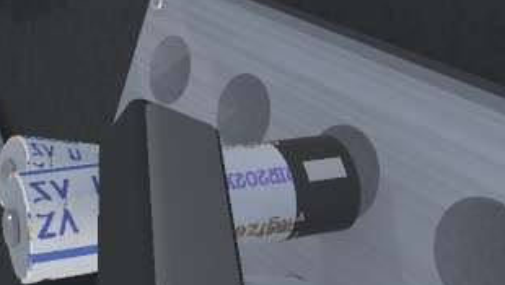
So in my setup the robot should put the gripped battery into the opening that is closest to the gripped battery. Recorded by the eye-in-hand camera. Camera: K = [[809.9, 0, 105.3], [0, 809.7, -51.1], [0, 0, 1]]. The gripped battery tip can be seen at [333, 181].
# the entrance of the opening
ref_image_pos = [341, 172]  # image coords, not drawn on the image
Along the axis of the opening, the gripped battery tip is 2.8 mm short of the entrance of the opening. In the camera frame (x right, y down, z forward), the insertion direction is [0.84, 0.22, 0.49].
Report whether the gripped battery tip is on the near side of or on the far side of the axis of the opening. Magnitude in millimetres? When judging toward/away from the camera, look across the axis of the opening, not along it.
Near side, 1 mm
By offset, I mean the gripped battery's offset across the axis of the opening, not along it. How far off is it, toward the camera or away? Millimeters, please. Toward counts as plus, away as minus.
+1 mm
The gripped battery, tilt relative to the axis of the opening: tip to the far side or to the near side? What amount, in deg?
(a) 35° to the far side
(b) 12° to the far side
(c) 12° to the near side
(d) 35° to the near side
c
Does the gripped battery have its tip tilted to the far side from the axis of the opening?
No
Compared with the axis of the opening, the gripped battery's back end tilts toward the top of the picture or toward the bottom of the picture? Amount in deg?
Down, 12°
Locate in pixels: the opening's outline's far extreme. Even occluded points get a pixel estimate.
[307, 168]
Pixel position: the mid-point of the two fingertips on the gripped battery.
[109, 204]
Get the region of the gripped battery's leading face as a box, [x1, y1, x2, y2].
[306, 134, 363, 230]
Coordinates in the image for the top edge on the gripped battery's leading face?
[327, 134]
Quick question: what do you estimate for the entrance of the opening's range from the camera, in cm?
13.7 cm
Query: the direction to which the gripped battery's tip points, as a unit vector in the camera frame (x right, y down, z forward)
[0.94, -0.02, 0.34]
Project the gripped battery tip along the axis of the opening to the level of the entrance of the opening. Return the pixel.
[346, 183]
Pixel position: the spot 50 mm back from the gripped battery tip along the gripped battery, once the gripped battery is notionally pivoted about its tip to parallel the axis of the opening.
[48, 149]
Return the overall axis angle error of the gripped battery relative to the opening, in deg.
17°
